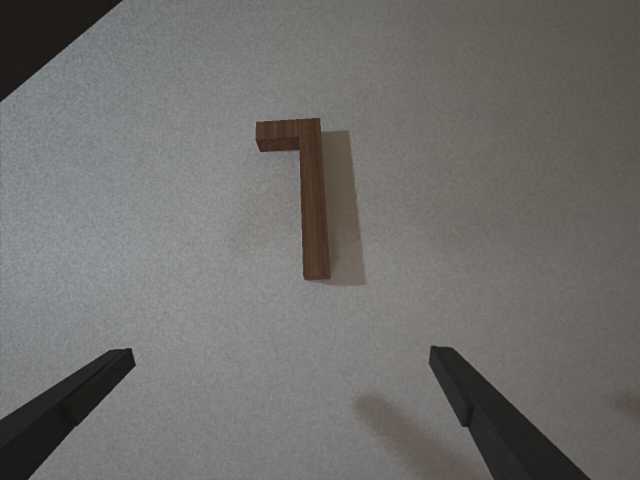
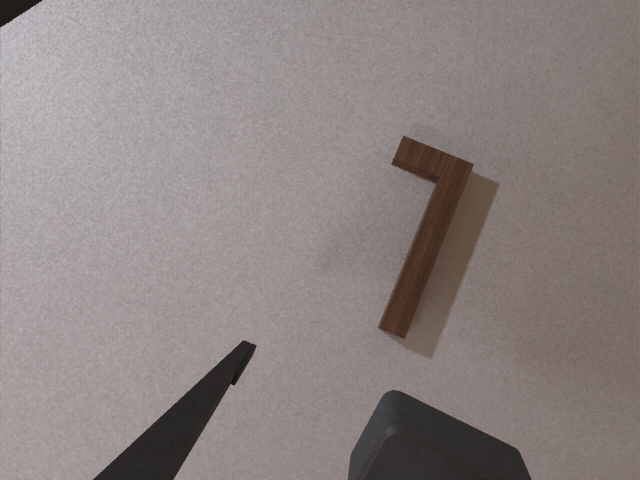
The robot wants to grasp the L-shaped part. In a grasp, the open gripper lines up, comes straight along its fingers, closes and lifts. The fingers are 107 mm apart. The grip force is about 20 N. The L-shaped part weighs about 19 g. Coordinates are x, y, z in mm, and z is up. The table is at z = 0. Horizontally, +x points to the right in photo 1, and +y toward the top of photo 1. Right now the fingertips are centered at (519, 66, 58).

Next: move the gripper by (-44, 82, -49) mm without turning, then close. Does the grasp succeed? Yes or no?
No

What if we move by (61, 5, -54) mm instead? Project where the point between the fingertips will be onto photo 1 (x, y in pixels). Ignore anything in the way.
(405, 336)

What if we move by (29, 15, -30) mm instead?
(351, 315)

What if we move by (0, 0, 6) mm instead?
(276, 356)

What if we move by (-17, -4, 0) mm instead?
(230, 367)
